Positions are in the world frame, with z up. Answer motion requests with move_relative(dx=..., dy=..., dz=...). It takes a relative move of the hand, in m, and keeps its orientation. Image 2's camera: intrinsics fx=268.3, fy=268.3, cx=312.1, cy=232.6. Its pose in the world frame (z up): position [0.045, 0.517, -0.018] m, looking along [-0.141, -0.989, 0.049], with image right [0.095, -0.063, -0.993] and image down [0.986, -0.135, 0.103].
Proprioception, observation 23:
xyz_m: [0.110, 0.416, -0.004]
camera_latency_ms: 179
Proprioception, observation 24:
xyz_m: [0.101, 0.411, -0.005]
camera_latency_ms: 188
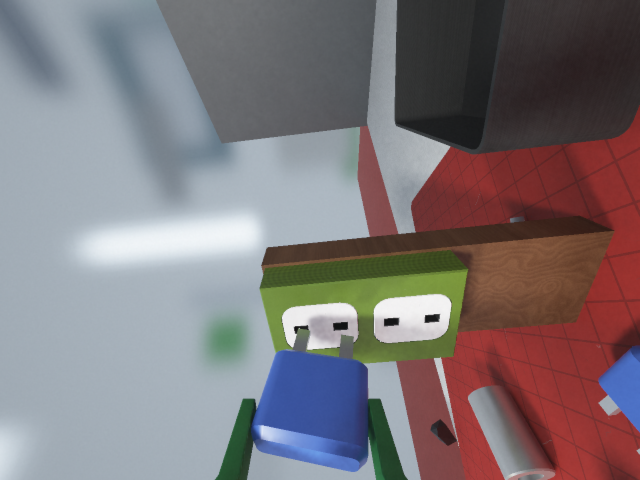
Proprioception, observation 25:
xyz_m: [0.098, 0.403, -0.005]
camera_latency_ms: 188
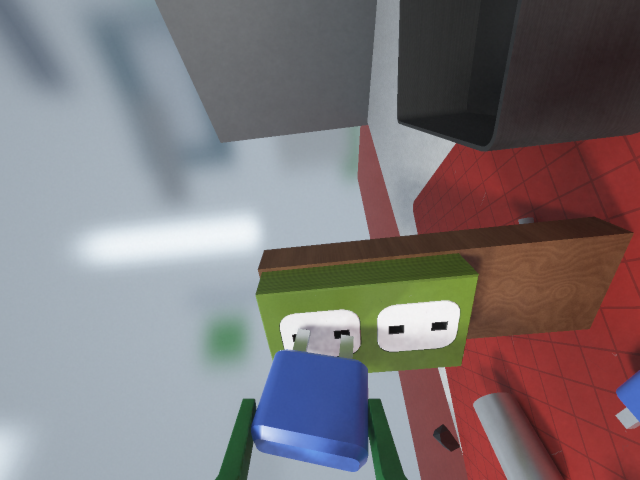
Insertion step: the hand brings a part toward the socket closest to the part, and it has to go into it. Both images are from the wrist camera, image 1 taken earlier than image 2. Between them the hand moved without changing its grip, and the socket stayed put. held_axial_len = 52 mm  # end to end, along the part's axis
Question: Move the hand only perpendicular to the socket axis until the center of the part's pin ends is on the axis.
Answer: move_relative(dx=0.003, dy=-0.002, dz=0.003)
